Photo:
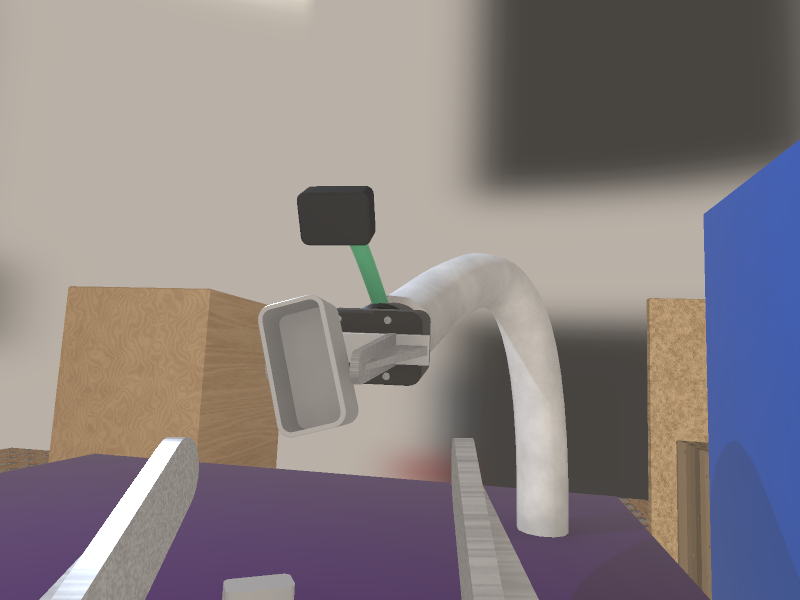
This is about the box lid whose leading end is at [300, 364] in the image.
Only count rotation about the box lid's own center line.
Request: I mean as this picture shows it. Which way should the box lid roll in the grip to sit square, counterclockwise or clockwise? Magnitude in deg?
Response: Clockwise, 16°

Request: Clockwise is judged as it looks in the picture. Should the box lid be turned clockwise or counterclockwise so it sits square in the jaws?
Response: Clockwise
